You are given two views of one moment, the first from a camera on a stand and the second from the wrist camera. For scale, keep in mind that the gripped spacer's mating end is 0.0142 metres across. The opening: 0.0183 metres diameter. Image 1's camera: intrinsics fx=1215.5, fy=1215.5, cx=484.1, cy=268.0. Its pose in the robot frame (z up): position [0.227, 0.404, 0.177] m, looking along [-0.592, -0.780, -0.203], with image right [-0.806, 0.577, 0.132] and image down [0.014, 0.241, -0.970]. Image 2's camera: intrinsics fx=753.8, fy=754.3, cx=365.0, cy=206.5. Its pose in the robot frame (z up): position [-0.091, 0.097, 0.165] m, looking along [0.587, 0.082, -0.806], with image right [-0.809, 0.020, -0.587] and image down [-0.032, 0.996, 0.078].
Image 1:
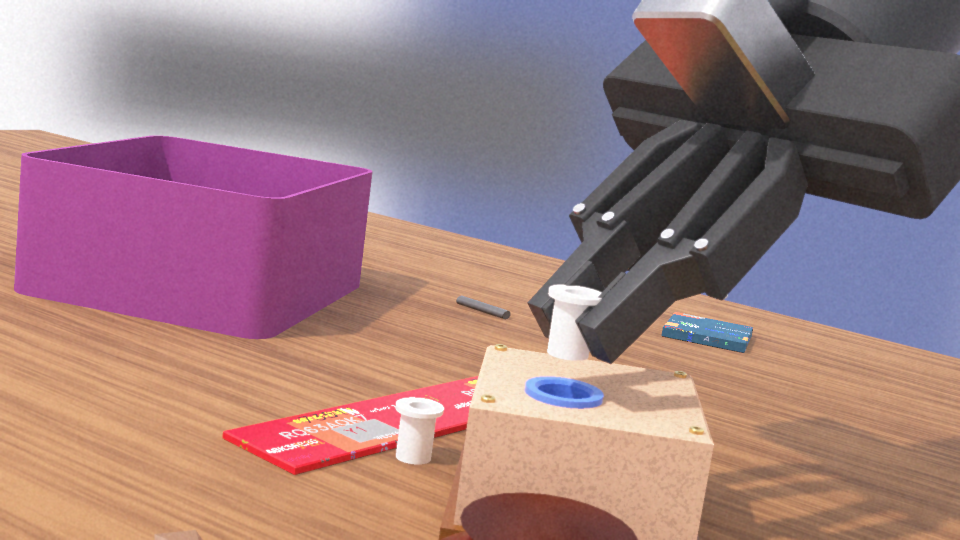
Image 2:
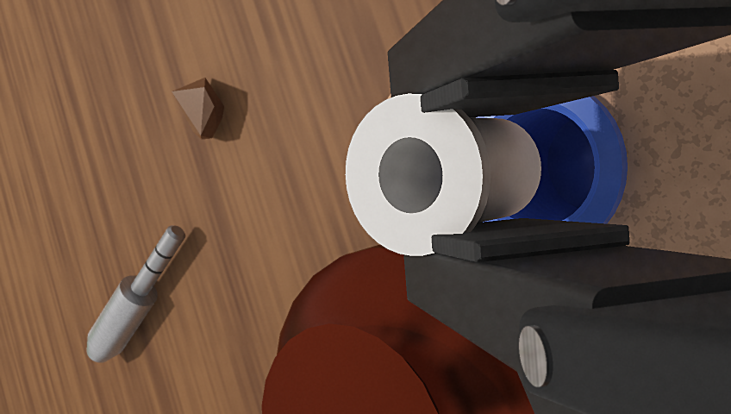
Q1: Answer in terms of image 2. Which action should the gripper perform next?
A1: It's lined up and straight, so slide it straight in.
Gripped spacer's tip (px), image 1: (567, 354)
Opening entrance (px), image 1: (564, 388)
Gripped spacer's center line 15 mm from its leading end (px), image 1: (574, 312)
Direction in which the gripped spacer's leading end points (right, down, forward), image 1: [-0.13, 0.97, 0.20]
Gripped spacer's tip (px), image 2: (494, 168)
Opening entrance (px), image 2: (533, 167)
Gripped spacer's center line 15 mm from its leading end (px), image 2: (440, 172)
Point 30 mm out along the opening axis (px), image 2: (433, 176)
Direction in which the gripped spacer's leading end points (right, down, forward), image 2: [0.59, -0.08, 0.81]
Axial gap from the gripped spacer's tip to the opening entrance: 12 mm
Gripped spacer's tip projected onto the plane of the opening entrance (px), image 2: (530, 165)
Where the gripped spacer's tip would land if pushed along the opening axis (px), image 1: (562, 388)
